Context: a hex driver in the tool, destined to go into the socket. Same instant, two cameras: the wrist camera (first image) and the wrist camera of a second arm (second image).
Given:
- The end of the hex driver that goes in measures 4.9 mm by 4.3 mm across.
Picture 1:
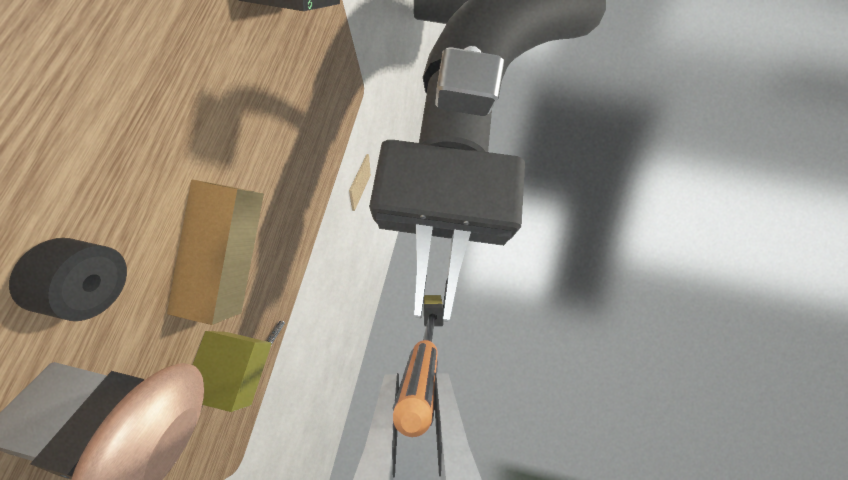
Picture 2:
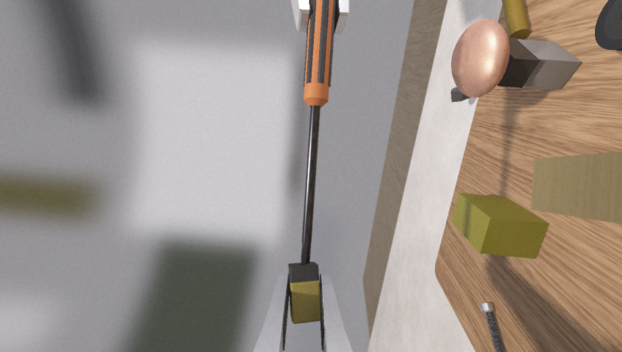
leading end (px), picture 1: x=432, y=316
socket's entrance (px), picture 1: x=433, y=317
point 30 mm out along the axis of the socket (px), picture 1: x=436, y=337
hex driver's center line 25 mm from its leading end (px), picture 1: x=430, y=325
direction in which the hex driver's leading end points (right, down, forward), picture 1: [0.05, 0.01, 1.00]
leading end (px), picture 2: x=305, y=262
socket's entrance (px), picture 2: x=302, y=264
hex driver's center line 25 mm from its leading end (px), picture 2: x=308, y=213
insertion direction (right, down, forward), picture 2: [0.06, 0.98, -0.20]
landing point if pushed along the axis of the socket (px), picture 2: x=305, y=264
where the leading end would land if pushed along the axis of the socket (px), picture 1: x=432, y=316
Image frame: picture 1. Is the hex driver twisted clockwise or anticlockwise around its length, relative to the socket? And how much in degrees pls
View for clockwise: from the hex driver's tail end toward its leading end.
Can't tell exactly from this view: probably between 24.0° clockwise and 13.0° anticlockwise. I'd look again from closer, or from another side.
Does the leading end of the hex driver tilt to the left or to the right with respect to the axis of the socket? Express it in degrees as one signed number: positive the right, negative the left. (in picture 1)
+3.6
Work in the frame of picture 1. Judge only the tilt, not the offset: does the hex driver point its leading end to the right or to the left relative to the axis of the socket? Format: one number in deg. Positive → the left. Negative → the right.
-3.6
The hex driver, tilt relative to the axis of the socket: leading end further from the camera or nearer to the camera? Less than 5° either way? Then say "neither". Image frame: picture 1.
further
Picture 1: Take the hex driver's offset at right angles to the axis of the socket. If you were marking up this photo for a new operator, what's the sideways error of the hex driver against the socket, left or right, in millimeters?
Left, 1.1 mm
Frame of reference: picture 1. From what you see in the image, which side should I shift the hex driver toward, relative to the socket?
The right
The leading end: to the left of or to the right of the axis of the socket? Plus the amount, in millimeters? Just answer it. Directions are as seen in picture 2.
1.3 mm right
